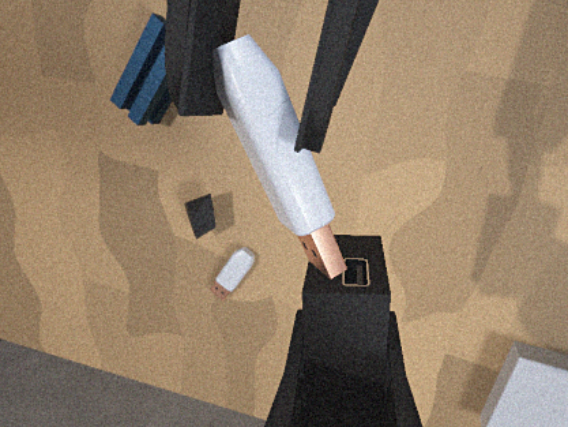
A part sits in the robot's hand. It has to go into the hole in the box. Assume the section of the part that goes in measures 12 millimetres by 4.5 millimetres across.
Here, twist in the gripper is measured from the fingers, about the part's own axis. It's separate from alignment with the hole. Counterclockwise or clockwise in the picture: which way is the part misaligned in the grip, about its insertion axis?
counterclockwise
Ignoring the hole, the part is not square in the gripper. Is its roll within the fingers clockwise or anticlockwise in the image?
Anticlockwise
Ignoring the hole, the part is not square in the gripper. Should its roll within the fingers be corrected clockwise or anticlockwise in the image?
Clockwise
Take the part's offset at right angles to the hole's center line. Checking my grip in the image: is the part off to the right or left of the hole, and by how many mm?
Left, 6 mm
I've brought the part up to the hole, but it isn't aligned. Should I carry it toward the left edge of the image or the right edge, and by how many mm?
The right edge, 6 mm
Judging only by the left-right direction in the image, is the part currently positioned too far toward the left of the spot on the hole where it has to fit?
Yes
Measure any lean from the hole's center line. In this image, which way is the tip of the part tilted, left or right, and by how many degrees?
Right, 20 degrees
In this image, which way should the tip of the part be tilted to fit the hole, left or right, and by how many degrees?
Left, 20 degrees
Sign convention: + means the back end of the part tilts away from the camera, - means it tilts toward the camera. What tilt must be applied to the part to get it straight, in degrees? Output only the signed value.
+7
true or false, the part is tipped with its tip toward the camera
false
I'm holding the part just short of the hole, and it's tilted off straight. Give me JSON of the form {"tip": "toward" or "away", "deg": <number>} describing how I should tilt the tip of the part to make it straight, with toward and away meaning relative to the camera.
{"tip": "toward", "deg": 7}
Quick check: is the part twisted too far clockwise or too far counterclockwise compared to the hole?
counterclockwise
